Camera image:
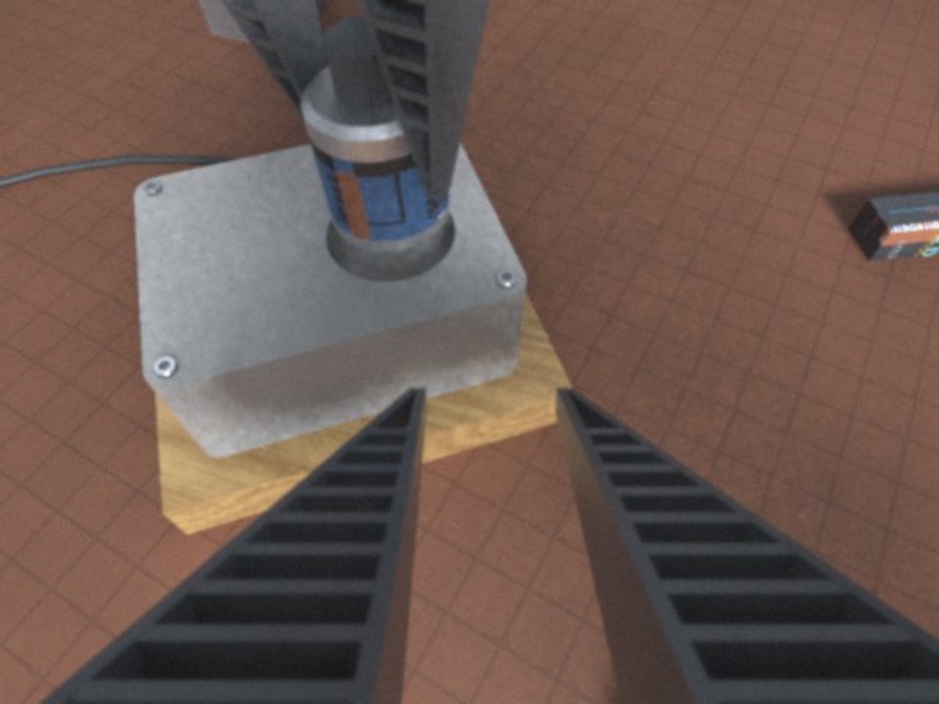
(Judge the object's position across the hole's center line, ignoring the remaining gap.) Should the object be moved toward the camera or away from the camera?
toward the camera

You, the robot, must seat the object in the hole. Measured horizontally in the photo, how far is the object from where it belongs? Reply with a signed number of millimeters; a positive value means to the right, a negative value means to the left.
+1.0 mm

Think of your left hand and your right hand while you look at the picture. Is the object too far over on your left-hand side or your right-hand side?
It's too far over on the right-hand side.

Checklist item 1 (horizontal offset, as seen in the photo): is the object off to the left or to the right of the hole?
Right
